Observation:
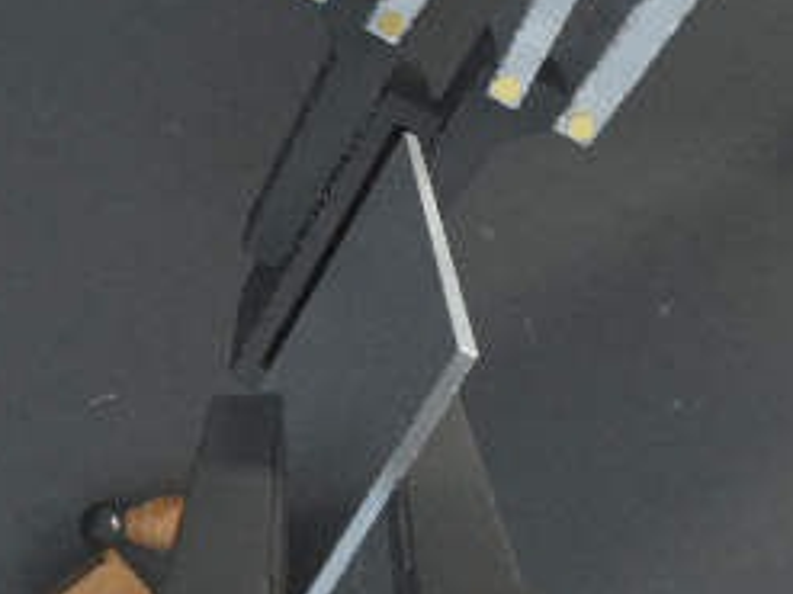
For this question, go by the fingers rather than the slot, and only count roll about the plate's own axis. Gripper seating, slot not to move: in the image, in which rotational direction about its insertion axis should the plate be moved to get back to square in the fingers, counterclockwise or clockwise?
Counterclockwise

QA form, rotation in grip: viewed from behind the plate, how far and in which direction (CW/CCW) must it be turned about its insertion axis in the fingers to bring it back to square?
30° CCW

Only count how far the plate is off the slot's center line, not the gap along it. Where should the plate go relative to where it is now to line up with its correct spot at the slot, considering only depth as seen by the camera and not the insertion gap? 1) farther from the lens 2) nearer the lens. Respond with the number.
1

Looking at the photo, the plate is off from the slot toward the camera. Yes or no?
Yes

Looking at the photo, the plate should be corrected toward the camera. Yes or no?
No
